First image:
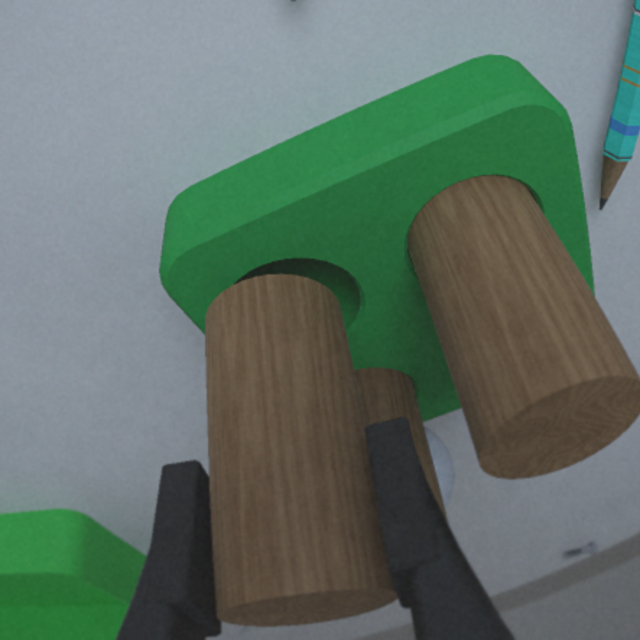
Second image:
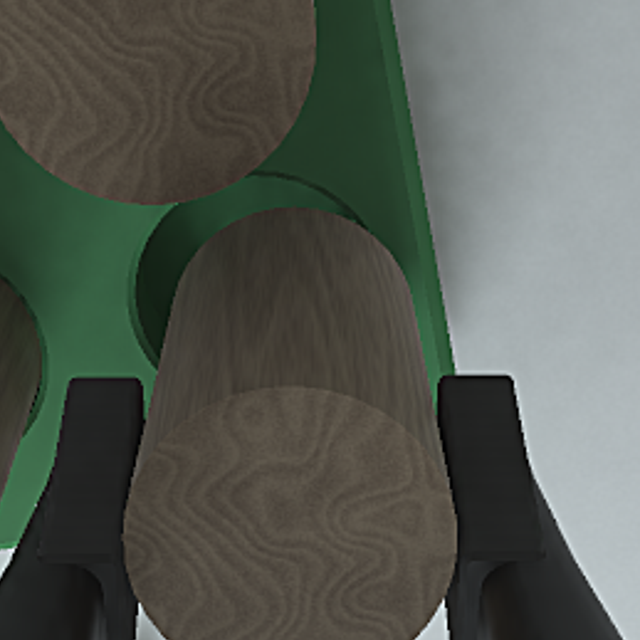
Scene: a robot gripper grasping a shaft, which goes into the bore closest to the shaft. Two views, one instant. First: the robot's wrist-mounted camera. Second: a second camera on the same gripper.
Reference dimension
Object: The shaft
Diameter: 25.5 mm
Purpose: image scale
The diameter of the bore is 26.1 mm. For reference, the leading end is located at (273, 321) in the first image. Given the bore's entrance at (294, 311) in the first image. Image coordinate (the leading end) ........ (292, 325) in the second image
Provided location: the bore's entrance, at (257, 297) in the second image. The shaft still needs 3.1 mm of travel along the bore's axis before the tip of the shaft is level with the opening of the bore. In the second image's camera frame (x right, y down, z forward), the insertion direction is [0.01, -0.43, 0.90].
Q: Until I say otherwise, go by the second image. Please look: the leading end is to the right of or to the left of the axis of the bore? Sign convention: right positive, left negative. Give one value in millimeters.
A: 3.8
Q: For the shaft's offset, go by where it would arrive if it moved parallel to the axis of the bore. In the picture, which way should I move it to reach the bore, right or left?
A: left
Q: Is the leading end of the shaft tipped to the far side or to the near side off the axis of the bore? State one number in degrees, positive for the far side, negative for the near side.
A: 4
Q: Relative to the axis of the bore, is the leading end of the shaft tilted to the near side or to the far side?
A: far side
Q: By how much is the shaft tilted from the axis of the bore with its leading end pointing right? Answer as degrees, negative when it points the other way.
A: 0
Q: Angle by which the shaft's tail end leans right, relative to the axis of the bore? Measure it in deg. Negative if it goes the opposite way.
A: 0
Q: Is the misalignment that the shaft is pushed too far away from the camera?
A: Yes
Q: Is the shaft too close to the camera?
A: No.
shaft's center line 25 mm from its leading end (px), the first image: (287, 440)
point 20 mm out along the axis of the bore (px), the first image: (304, 397)
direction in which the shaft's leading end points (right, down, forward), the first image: [-0.11, -0.69, 0.71]
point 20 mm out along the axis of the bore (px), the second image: (253, 371)
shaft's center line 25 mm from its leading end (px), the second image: (291, 411)
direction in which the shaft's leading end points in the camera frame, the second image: [0.02, -0.37, 0.93]
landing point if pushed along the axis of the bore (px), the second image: (292, 315)
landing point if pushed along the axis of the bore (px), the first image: (272, 309)
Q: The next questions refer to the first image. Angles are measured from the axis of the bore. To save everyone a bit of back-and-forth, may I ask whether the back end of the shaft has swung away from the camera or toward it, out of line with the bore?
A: Away
